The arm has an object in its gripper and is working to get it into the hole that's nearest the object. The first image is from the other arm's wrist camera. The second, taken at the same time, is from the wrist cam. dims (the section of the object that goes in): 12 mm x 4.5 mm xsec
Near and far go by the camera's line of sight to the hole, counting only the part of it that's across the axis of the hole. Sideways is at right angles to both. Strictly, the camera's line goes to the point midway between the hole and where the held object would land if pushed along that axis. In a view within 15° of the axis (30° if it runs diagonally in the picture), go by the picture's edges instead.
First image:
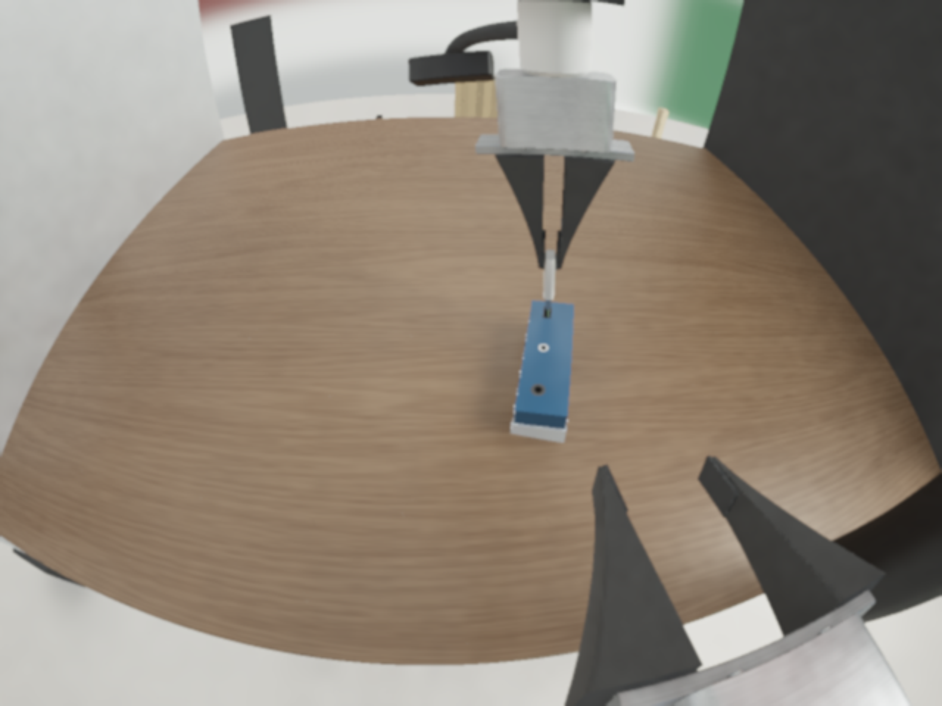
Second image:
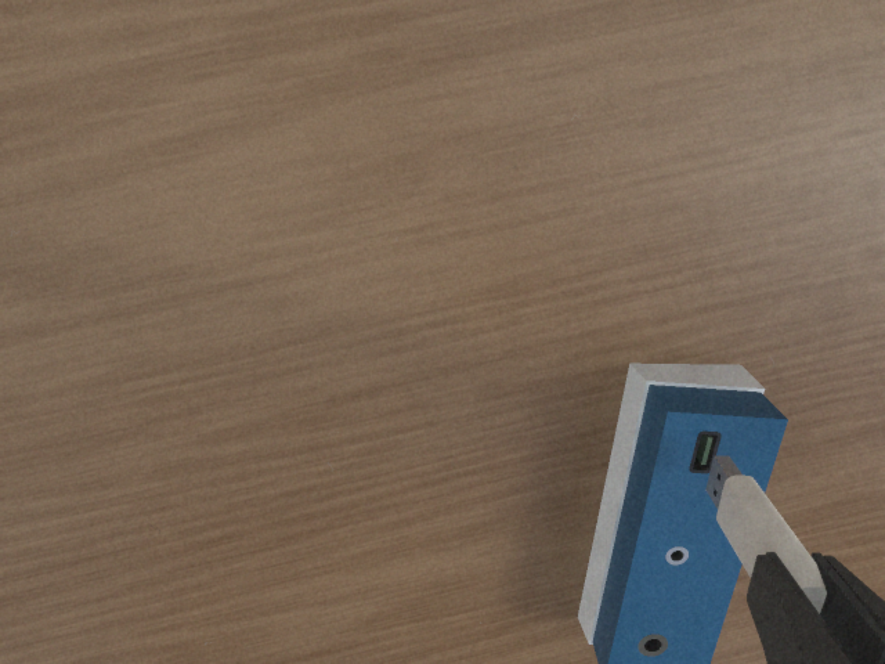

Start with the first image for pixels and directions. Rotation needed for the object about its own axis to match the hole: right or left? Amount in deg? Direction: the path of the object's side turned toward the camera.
left, 3°
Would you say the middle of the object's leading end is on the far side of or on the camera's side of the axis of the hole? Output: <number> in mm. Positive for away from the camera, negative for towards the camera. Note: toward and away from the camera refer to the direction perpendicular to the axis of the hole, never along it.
-0.8
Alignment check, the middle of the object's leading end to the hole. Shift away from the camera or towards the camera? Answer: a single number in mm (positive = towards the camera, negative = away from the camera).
-0.8
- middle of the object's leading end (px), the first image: (547, 304)
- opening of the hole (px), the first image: (547, 312)
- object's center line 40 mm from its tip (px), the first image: (549, 265)
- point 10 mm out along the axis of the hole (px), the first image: (548, 303)
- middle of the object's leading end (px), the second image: (717, 472)
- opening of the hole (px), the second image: (705, 452)
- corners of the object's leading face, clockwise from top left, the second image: (713, 454), (729, 455), (720, 490), (705, 490)
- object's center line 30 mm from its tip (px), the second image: (765, 545)
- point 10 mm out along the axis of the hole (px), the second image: (718, 471)
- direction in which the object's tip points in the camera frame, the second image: [0.00, -0.39, 0.92]
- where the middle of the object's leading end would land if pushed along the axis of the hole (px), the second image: (704, 454)
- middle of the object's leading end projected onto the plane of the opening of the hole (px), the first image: (547, 312)
